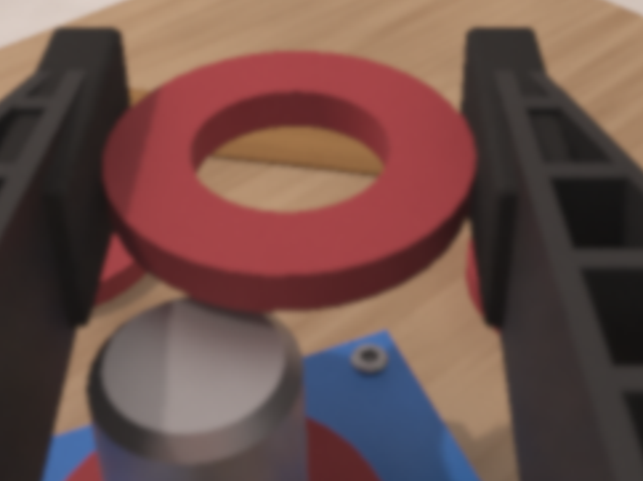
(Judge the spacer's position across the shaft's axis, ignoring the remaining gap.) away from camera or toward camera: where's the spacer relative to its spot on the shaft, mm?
away from camera, 26.2 mm
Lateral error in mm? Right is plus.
12.3 mm
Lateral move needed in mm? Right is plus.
-12.3 mm
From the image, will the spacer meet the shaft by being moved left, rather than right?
Yes
